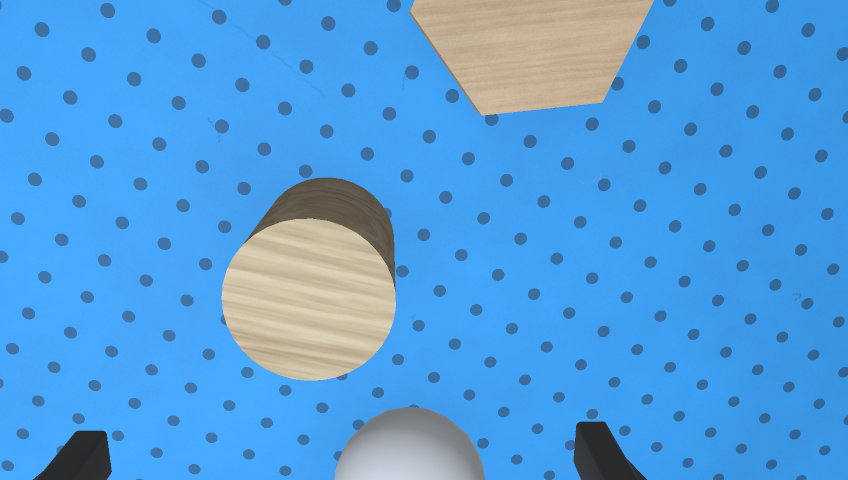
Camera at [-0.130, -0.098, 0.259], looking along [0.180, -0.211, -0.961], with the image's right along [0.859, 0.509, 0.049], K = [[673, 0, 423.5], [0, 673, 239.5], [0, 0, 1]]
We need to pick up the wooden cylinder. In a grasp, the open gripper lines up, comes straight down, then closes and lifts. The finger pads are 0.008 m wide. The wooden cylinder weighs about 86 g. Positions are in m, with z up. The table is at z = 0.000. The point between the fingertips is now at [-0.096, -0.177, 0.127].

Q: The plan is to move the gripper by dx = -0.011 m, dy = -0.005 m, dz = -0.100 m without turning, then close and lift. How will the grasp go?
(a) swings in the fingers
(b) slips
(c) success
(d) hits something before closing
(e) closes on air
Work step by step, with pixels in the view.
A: Open fingertips: [186, 290] and [470, 287]
Their height above the table: 0.026 m
Way in: clear.
The fingers overlap it by 0.040 m from their tips.
Width at the pads: 0.050 m
Once gripped, the pads press on it about 10° from head-on.
Weight: about 86 g
Center of mass: [320, 268], 0.010 m horizontally from the middle of where it's gripped
The pads can hold that.
Answer: c

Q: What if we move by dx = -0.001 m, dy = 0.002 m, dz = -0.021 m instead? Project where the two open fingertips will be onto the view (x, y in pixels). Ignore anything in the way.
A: [144, 393] and [553, 386]

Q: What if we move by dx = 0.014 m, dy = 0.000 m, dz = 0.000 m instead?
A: [170, 478] and [624, 468]

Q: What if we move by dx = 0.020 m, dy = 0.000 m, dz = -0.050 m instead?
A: [242, 382] and [584, 377]
